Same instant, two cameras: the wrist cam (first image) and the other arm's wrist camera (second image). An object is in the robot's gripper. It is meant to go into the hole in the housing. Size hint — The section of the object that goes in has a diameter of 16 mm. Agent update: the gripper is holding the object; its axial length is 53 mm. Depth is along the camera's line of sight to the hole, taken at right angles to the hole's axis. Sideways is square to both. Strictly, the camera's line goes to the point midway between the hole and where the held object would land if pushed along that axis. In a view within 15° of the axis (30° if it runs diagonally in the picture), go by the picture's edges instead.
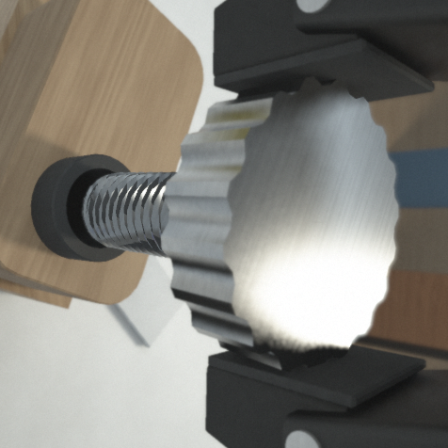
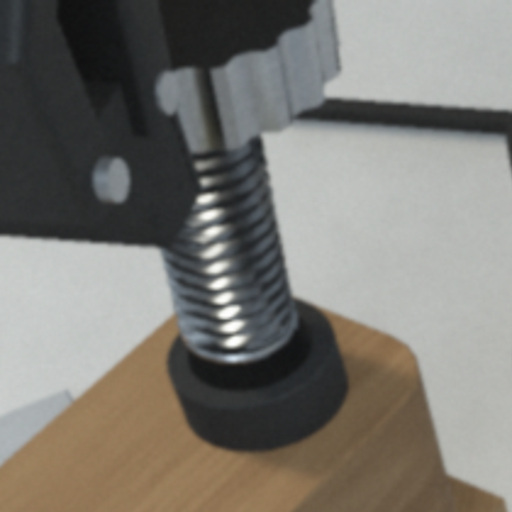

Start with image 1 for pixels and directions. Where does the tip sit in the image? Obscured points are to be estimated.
[114, 210]

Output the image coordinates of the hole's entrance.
[101, 208]

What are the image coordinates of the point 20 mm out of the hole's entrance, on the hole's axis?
[163, 207]

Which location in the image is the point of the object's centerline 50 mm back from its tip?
[309, 226]

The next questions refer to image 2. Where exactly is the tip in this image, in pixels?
[239, 328]

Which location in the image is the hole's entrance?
[250, 348]

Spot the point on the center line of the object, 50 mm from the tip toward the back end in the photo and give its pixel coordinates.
[168, 7]

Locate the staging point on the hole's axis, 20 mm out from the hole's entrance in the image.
[212, 236]

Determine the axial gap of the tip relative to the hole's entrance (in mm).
3.3 mm

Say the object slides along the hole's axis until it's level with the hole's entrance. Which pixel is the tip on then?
[245, 345]

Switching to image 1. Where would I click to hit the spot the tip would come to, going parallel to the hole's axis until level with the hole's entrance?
[105, 210]

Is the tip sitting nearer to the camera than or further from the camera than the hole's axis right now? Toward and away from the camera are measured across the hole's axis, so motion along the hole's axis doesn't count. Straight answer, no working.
further

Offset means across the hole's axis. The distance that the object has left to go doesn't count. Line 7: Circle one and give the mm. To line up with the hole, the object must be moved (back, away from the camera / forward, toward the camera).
Forward, toward the camera, 0.8 mm

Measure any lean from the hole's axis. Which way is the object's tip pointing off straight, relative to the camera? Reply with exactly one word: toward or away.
away

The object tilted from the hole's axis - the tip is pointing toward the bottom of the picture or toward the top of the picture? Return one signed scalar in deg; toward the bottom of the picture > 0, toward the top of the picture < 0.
-3

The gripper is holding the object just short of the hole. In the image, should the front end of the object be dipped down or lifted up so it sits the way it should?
down

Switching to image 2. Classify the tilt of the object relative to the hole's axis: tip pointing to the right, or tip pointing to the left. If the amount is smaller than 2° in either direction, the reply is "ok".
left
